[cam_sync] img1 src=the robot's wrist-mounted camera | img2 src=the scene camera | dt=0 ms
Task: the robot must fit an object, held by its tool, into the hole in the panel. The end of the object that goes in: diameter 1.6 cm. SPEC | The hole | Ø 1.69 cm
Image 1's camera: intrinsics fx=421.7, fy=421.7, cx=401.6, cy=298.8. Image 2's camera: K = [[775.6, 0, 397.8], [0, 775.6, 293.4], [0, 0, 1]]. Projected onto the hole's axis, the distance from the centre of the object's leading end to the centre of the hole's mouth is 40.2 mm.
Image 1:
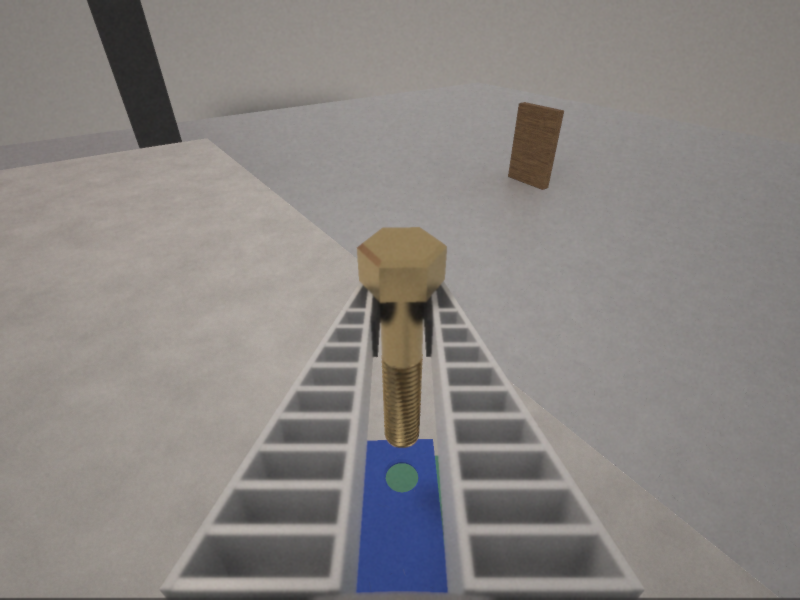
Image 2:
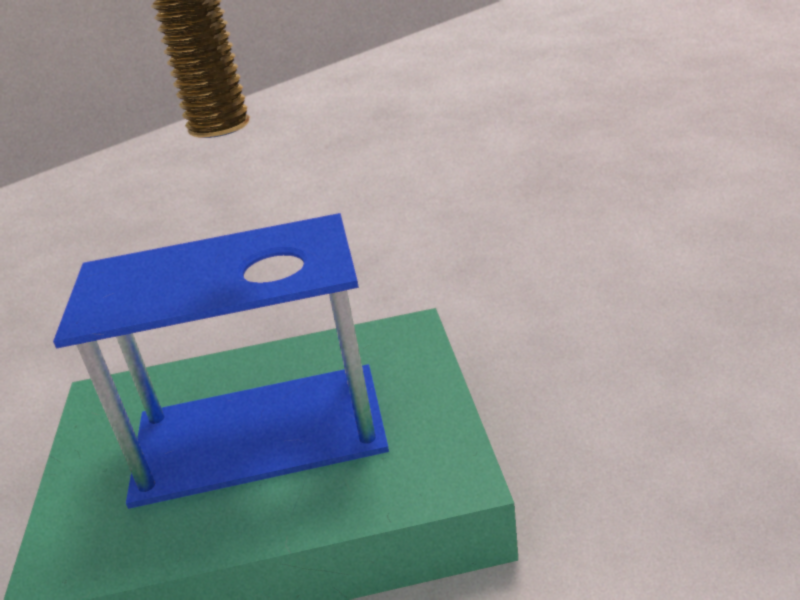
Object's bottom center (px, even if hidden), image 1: (402, 433)
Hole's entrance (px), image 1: (401, 475)
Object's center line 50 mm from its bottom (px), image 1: (402, 351)
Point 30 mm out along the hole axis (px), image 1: (401, 439)
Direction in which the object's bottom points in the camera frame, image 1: [0.00, 0.81, 0.58]
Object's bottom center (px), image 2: (219, 127)
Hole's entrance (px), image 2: (272, 263)
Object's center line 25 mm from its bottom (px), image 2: (192, 23)
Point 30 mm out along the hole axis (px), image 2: (246, 162)
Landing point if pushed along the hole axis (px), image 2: (256, 266)
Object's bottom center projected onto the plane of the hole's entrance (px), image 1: (402, 483)

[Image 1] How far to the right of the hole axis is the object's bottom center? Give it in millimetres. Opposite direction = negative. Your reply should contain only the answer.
0.1

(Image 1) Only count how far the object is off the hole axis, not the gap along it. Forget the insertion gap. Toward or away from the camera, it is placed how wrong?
Too much toward the camera

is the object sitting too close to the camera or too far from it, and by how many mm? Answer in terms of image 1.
too close to the camera, 4.5 mm

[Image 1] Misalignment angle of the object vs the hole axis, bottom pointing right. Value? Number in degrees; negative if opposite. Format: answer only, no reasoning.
0
